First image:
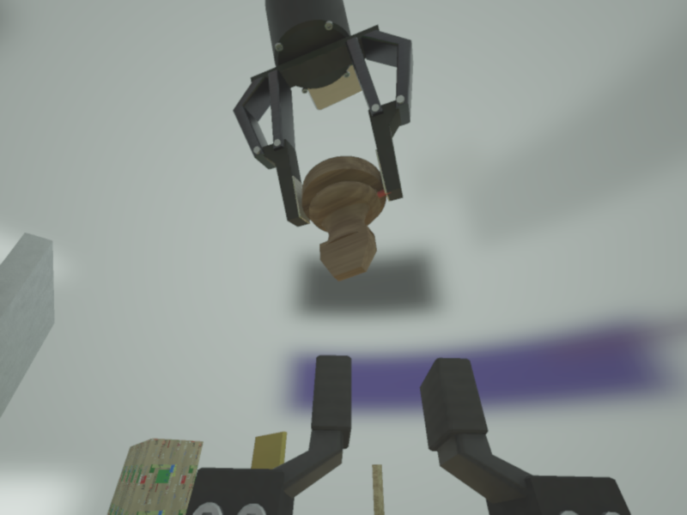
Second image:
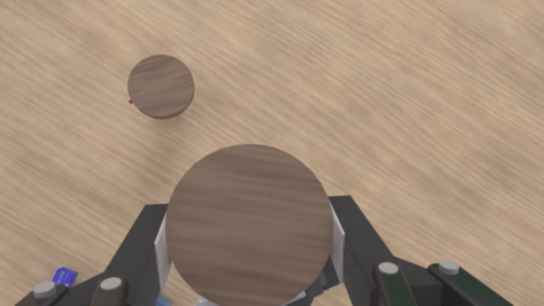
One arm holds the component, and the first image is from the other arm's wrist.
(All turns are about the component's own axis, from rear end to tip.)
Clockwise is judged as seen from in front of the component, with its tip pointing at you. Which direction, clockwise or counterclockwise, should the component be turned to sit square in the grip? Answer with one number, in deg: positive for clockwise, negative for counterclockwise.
11
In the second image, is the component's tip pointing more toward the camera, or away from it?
Away
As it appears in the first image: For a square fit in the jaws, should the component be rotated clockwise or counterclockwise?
Clockwise
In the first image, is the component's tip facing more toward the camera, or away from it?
Toward
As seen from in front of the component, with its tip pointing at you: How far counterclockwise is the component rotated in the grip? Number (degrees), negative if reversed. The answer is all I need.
11
